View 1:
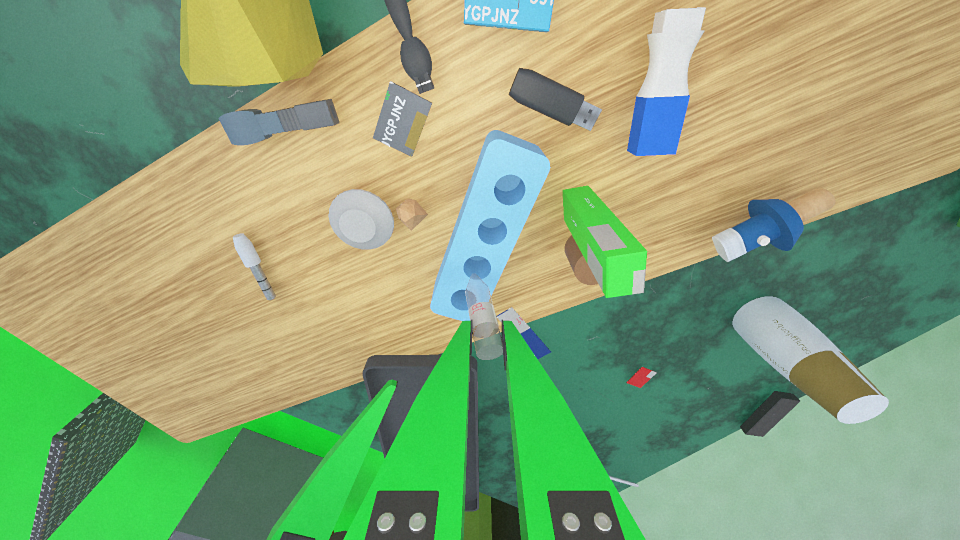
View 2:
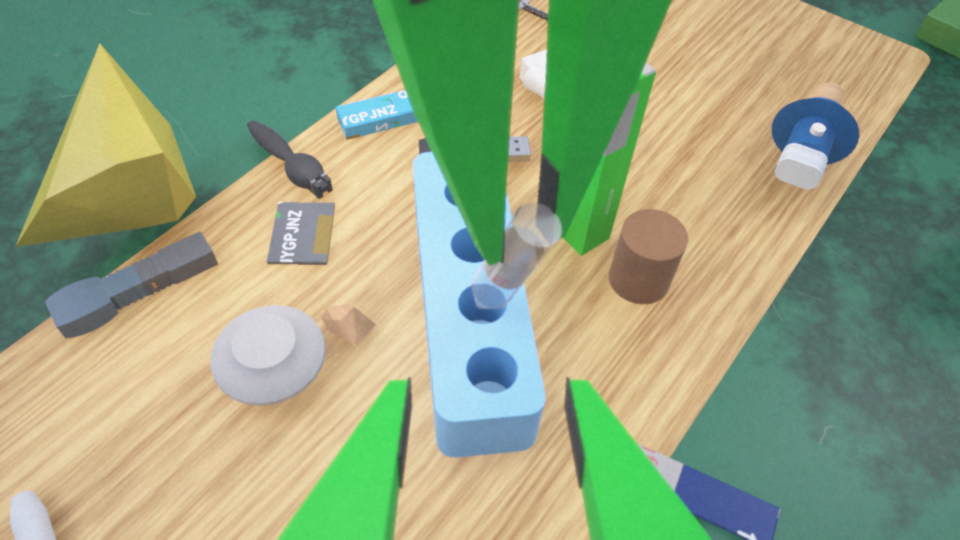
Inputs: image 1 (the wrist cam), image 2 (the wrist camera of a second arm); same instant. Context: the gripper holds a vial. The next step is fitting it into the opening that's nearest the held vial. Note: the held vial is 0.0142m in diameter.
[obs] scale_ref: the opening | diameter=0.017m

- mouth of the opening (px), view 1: [477, 268]
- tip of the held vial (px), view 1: [473, 275]
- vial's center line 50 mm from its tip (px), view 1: [489, 345]
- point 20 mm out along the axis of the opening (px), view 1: [476, 286]
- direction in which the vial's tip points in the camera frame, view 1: [-0.17, -0.70, 0.69]
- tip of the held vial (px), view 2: [480, 304]
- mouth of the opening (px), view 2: [482, 303]
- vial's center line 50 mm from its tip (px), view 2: [532, 231]
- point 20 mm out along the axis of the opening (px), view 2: [484, 268]
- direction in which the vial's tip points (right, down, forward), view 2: [-0.28, 0.45, 0.85]
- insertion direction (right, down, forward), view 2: [-0.03, 0.59, 0.80]
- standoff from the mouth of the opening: 4 mm
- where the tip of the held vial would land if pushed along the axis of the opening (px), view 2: [480, 311]
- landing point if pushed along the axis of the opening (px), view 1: [473, 271]
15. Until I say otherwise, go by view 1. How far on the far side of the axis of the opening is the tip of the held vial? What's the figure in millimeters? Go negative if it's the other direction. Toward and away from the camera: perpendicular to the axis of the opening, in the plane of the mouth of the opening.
3
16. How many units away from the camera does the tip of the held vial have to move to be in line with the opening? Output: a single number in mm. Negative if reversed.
-3
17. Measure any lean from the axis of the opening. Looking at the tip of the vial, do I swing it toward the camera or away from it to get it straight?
Away
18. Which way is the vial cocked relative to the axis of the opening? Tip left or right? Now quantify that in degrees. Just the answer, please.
left, 10°
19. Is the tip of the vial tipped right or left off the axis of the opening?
left
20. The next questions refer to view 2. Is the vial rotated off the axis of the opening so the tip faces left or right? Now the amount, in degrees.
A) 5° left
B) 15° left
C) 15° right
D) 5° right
B
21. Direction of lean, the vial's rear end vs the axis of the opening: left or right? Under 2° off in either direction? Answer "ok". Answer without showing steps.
right
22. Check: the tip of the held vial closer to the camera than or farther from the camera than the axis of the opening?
closer
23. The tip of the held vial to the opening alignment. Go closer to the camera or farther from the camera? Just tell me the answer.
farther
